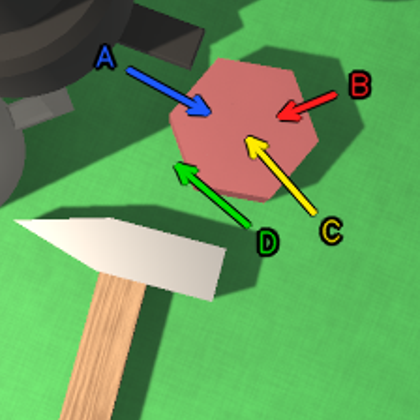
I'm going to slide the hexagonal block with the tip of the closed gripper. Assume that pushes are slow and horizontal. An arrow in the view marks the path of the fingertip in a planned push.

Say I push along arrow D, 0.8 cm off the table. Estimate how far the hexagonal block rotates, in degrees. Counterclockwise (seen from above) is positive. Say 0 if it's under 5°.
-21
